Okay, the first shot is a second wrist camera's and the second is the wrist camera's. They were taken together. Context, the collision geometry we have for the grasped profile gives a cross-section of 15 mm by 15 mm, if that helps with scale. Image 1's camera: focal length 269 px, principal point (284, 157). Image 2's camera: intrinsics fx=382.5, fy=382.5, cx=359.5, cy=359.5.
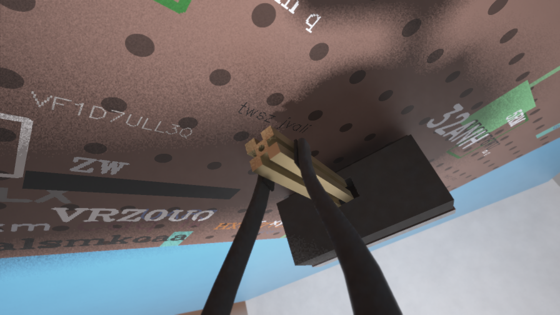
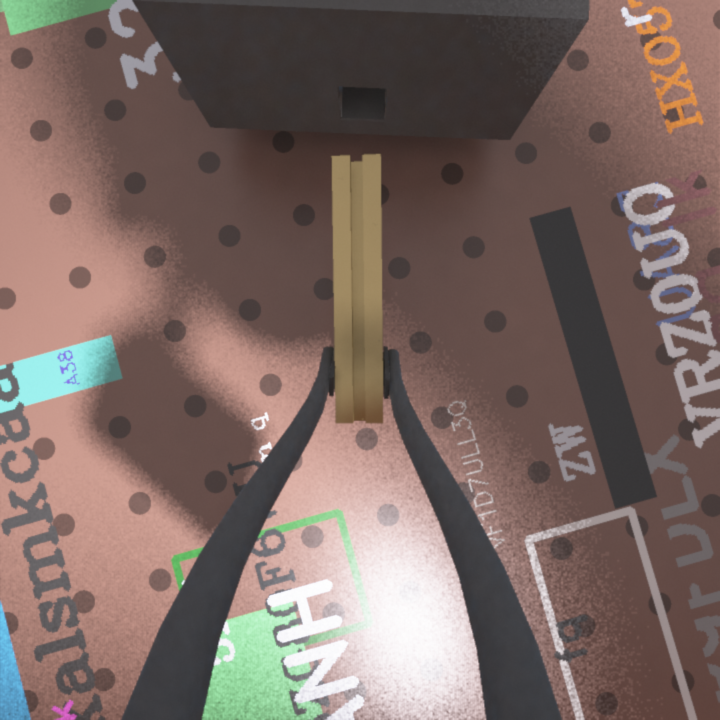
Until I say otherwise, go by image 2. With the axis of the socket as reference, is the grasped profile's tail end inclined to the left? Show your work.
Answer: Leading end at (357, 166)
50 mm back along its center line: (359, 320)
If it were straight, that would be at (351, 319)
The difference has a component of 8.7 px to the right
At about 3.07 px/mm, that's 8.7 / 3.07 = 2.8 mm
Its tail end leans asin(2.8 / 50) = 3° that way, so its leading end points to the left
So: No

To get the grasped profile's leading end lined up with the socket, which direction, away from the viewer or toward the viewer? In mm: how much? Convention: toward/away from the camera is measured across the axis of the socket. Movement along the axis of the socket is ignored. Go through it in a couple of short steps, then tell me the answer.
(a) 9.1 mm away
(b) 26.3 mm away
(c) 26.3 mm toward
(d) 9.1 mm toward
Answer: Image 2: leading end at (357, 166), socket at (362, 105)
Image 1: leading end at (338, 194), socket at (345, 190)
Let g be the gap along the axis, d the offset away from image 2's camera, and s the offset to the right in image 2
s ≈ -0.8 mm
In image 2 it looks 16.6 mm out along the axis: 0.82 g + 0.57 d = 16.6
In image 1 it looks 1.9 mm out along the axis: 0.36 g + 0.8 d + 0.48 s = 1.9
Solving: g = 26.6 mm, d = -9.1 mm
So: a

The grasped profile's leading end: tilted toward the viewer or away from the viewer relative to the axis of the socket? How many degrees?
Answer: 4° toward
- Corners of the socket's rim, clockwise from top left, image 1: (331, 186), (350, 177), (359, 195), (339, 204)
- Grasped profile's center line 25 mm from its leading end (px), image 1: (322, 184)
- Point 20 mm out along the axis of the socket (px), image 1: (336, 184)
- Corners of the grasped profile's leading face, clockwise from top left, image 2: (331, 156), (380, 154), (380, 175), (337, 177)
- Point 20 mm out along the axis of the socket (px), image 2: (360, 161)
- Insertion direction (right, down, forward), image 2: [0.04, -1.00, 0.02]
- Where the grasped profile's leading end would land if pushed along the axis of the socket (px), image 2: (361, 85)
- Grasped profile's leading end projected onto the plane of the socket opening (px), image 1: (350, 201)

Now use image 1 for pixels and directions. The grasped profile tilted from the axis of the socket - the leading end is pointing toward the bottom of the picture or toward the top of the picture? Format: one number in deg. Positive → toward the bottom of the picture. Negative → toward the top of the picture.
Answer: 2

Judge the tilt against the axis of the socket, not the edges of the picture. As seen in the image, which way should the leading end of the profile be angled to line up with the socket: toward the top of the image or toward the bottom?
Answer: top

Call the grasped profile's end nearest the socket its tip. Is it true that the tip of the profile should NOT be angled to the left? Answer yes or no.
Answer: no

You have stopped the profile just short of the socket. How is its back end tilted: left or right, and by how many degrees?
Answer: Left, 4°
